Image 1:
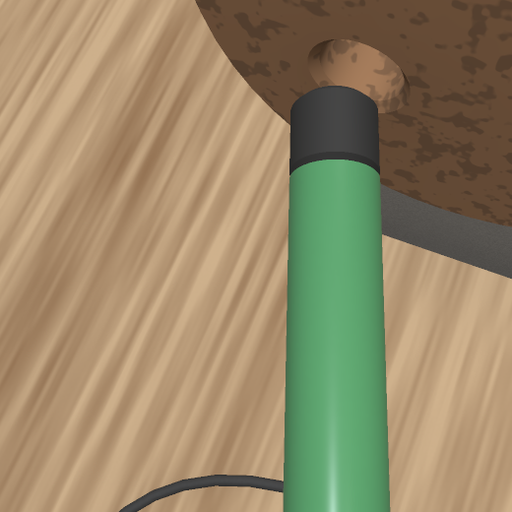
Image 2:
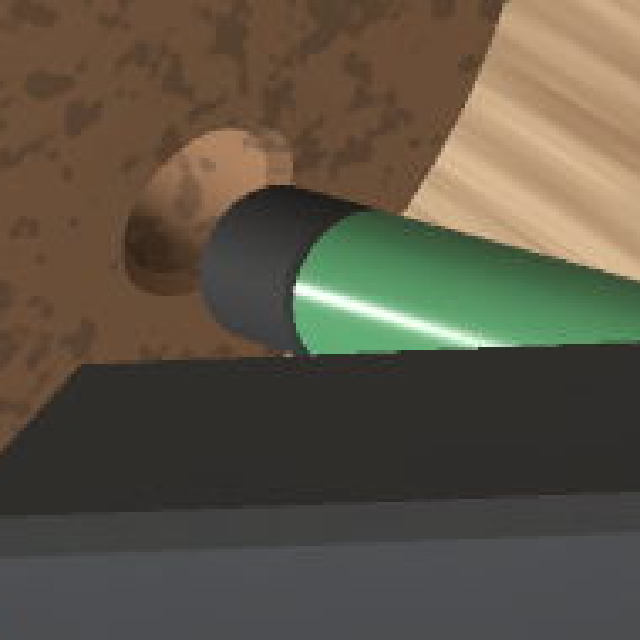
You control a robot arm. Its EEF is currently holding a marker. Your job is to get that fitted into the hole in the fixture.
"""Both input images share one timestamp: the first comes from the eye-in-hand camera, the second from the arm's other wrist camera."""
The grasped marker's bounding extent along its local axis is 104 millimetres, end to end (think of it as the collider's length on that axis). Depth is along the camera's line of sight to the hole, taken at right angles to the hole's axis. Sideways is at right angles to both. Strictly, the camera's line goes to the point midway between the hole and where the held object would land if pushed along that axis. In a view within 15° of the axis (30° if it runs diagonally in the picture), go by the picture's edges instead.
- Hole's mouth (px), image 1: (358, 78)
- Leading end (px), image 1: (334, 106)
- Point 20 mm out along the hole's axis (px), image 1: (300, 213)
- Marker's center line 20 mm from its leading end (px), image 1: (335, 256)
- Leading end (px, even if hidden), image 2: (261, 259)
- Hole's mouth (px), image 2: (210, 210)
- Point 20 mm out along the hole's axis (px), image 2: (423, 355)
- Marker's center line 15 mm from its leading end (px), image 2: (412, 304)
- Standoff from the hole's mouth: 4.9 mm
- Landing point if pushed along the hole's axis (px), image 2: (211, 225)
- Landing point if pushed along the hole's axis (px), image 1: (347, 75)
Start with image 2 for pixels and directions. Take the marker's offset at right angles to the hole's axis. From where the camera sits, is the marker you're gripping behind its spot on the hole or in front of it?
Behind
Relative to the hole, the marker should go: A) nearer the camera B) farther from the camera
A
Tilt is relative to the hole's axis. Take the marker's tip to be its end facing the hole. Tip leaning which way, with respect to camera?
Away from the camera.
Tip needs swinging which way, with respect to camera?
Toward the camera.
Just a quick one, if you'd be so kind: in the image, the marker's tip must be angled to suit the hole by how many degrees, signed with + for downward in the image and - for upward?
-11.8°
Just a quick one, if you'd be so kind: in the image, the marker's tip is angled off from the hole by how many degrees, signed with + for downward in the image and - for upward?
+11.8°
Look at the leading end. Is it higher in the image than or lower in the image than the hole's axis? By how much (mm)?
0.8 mm lower
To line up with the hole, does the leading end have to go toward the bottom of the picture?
No
